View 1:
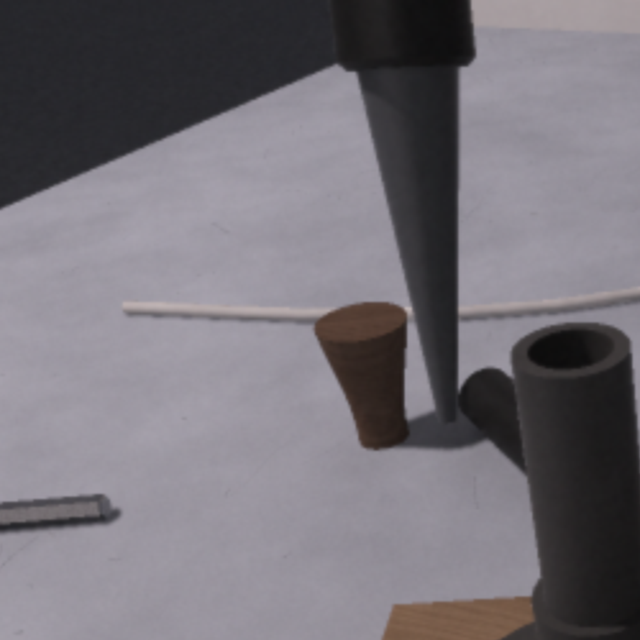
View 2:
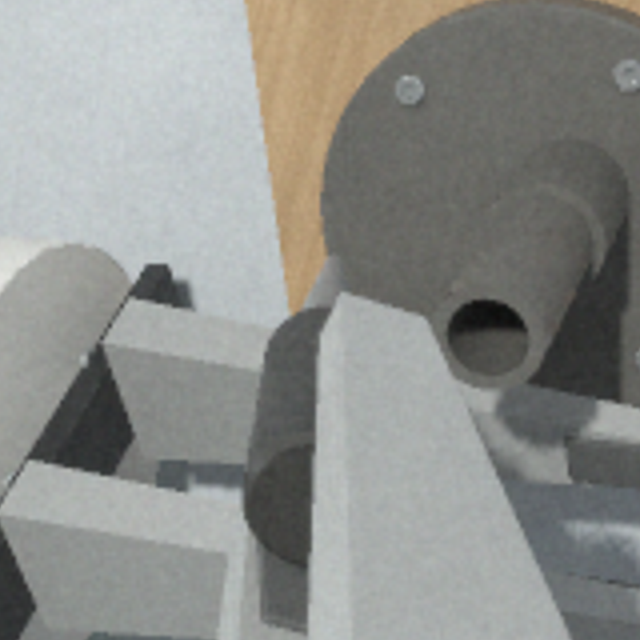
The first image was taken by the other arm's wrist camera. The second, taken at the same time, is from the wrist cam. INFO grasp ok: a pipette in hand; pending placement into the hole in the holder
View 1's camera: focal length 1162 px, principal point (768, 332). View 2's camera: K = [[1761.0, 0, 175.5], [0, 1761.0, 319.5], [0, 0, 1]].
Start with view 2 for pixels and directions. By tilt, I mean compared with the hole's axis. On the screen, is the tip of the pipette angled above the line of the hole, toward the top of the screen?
No

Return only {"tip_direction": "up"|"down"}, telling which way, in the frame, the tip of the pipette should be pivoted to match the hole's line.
{"tip_direction": "up"}

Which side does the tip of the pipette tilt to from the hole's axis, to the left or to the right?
left

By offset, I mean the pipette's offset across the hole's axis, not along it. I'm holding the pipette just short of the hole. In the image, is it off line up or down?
up

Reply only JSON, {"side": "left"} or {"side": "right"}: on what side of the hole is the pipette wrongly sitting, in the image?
{"side": "left"}

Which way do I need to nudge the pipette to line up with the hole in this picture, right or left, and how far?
Right, 23.8 mm
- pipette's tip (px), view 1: (448, 420)
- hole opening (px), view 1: (570, 348)
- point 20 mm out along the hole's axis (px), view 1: (556, 219)
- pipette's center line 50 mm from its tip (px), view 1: (401, 10)
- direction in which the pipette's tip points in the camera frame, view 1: [0.05, 0.98, 0.20]
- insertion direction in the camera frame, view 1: [0.02, 0.89, 0.46]
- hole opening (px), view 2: (487, 337)
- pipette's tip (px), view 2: (333, 262)
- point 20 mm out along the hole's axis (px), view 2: (457, 390)
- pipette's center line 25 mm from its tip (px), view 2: (329, 316)
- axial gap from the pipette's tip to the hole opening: 2.1 mm
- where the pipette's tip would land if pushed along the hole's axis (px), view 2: (337, 257)
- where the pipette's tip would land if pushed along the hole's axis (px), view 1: (450, 434)

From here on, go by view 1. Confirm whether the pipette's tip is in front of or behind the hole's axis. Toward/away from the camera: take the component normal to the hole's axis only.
in front

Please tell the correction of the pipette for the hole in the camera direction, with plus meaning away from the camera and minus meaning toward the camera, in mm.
+18.9 mm
